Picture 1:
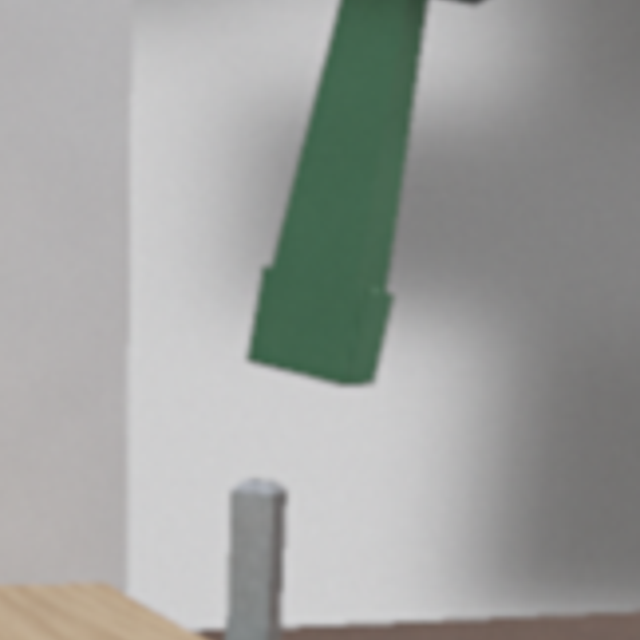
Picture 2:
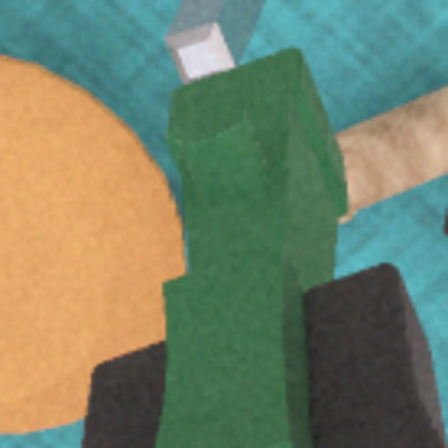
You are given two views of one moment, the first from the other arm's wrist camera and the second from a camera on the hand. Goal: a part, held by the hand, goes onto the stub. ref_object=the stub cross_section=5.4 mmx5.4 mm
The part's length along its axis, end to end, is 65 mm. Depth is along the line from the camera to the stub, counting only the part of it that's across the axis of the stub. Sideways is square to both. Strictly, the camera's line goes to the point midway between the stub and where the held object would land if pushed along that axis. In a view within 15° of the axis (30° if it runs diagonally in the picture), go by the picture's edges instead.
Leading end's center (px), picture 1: [311, 374]
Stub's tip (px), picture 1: [259, 480]
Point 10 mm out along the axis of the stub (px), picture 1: [263, 393]
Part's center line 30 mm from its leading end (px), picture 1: [370, 81]
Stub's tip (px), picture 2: [198, 59]
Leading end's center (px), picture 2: [258, 127]
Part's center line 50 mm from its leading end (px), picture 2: [261, 432]
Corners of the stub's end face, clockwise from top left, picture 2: [177, 49], [207, 40], [219, 69], [189, 78]
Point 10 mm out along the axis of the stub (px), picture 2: [178, 104]
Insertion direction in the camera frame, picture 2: [0.11, -0.38, 0.92]
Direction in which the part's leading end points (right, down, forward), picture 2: [-0.05, -0.34, 0.94]
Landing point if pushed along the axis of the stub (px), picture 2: [278, 69]
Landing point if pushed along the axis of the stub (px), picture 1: [306, 487]
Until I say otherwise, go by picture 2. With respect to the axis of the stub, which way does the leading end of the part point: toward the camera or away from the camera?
Away
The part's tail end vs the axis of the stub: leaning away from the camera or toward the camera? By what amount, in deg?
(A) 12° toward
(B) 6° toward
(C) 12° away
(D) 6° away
B
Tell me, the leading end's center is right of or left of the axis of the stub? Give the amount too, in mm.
Right, 7 mm
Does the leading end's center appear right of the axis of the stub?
Yes
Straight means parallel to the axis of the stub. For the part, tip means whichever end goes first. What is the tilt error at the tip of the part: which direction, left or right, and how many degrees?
Left, 8°
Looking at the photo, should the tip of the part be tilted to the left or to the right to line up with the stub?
To the right.
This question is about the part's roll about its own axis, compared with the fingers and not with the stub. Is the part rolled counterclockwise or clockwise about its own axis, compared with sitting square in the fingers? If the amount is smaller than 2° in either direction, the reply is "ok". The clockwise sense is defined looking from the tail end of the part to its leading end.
ok
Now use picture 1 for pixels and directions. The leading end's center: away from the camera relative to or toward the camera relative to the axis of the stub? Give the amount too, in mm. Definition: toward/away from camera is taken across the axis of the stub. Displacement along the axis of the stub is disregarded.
Toward, 5 mm
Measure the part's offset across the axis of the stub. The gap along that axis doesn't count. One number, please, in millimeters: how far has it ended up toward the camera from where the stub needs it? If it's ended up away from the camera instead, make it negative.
+5 mm
